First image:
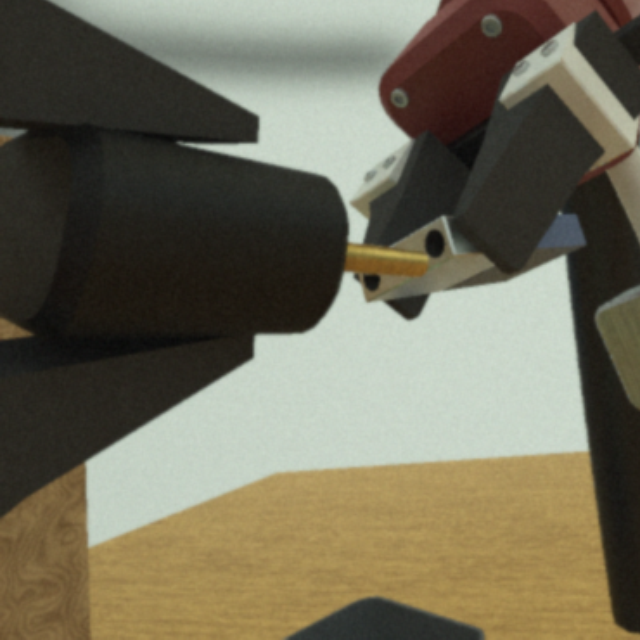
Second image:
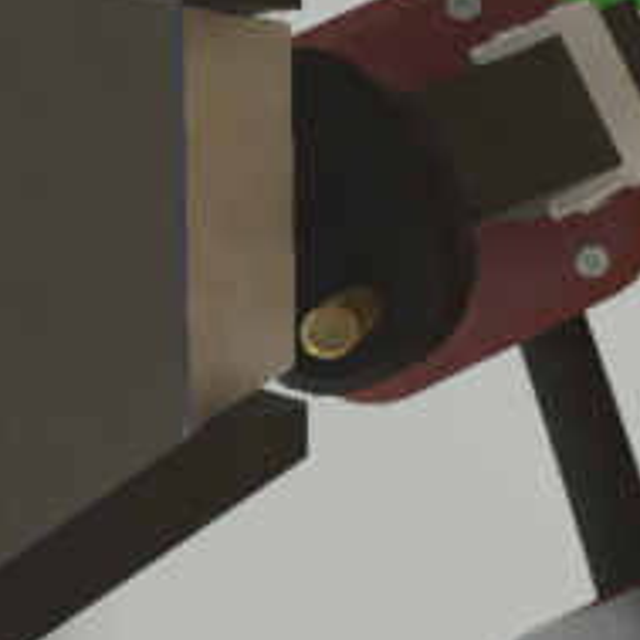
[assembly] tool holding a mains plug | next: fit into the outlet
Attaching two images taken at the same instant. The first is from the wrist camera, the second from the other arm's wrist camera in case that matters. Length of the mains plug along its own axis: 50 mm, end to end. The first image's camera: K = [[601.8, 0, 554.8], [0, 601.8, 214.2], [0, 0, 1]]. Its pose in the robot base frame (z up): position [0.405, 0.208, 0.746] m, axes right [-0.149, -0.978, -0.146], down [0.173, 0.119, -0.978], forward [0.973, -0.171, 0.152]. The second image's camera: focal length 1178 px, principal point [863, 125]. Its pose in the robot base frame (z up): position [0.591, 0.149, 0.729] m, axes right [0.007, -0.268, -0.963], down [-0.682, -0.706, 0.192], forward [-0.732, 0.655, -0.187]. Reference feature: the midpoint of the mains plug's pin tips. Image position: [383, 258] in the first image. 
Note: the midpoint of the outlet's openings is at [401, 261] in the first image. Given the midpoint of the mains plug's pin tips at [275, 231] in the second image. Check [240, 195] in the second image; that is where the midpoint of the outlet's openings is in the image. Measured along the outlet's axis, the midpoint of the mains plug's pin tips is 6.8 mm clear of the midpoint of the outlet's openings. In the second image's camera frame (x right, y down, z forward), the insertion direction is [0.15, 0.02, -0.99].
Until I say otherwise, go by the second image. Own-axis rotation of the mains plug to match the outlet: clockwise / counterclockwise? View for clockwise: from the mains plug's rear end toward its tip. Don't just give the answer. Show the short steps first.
Across its tip, its midline runs from [208, 104] to [340, 354]
Matched to the outlet, that would run from [275, 91] to [274, 372]
So it's rolled about 25° clockwise
Answer: counterclockwise
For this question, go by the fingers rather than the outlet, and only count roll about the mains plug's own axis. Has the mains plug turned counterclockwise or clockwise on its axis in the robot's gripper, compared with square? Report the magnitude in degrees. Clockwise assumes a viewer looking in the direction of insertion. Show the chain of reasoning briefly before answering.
Across its tip, its midline runs from [208, 104] to [340, 354]
Square in the fingers, that would run from [208, 104] to [340, 354]
So it's rolled about 0°
Answer: 0°
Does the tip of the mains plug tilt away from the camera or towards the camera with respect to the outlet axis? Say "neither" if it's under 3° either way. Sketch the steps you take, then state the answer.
Tip at [275, 231]
30 mm back along its center line: [331, 217]
If it were straight, that would be at [371, 200]
The difference has a component of 42.1 px away from the camera
At about 9.78 px/mm, that's 42.1 / 9.78 = 4.3 mm
Its rear end leans asin(4.3 / 30) = 8° that way, so its tip points towards the camera
Answer: towards
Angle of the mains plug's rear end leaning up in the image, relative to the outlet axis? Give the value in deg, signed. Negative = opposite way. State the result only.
-1
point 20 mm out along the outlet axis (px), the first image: [303, 270]
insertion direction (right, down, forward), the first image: [0.58, -0.01, 0.82]
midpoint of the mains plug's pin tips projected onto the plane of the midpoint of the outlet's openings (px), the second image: [244, 240]
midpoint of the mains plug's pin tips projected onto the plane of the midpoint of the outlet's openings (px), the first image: [414, 256]
